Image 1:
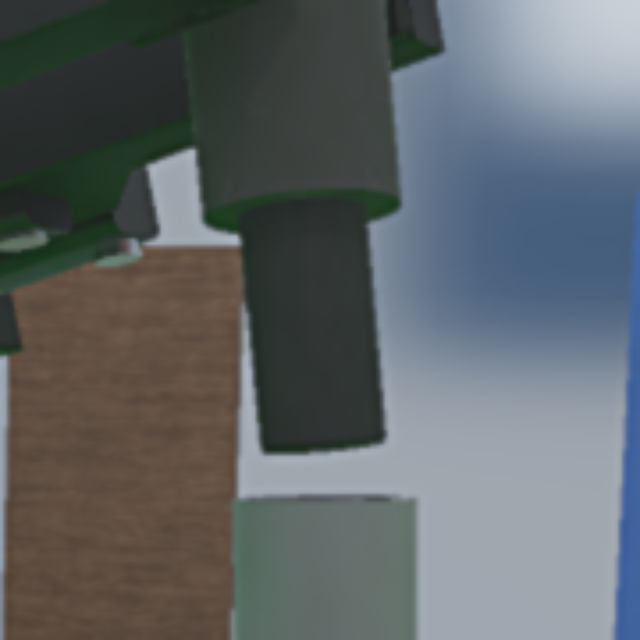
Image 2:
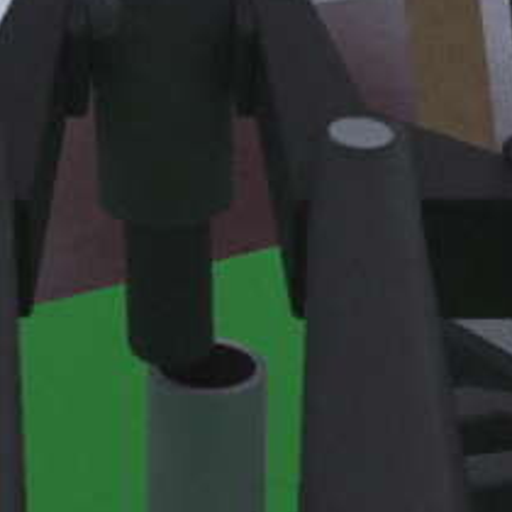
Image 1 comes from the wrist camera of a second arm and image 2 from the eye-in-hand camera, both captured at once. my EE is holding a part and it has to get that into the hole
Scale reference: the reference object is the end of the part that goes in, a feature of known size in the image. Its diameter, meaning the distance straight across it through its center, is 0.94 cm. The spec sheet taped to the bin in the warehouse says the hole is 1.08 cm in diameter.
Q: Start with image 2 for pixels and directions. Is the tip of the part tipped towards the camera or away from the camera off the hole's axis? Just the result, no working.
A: Away

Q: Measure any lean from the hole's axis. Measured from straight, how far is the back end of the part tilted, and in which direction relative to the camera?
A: 6.5°, toward the camera

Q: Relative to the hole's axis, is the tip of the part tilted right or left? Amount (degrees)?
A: Right, 2.0 degrees

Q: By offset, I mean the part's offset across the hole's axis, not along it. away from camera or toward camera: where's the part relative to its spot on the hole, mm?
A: toward camera, 2.3 mm

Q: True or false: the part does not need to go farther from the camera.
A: False

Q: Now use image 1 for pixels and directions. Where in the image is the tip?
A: (323, 448)

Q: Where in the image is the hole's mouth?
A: (325, 497)

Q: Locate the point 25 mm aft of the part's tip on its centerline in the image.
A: (291, 95)

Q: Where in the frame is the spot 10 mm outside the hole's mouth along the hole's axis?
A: (323, 352)

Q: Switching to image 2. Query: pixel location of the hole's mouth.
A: (207, 364)

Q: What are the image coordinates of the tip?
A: (170, 342)

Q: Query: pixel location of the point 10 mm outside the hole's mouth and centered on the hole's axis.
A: (207, 274)

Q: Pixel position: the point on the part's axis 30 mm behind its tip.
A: (162, 75)

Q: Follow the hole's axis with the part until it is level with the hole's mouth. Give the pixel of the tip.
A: (170, 373)

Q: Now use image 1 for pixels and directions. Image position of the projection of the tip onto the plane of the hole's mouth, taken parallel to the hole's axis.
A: (324, 495)
